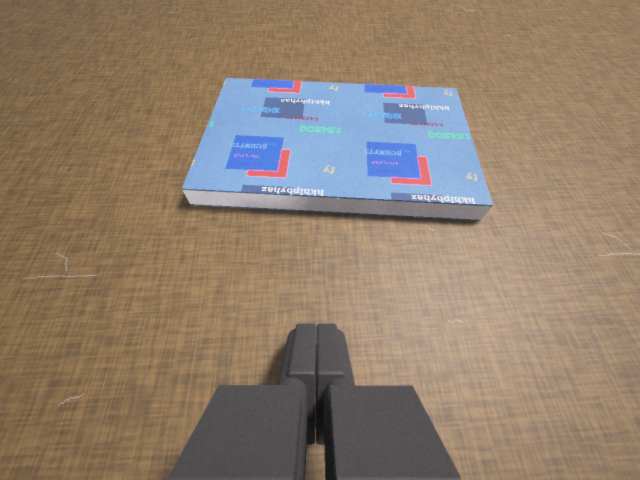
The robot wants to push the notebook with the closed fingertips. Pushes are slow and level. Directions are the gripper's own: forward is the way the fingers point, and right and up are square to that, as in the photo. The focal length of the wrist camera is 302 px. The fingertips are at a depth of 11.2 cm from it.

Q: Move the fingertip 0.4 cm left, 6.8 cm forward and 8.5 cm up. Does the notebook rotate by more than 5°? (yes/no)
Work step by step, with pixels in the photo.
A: The push goes from (316, 350) to (310, 148).
In the photo, it goes mostly up.
The center of mass is at (337, 140).
The push's line passes left of the center of mass.
Pushing up, left of the center of mass, turns it clockwise.
Answer: yes
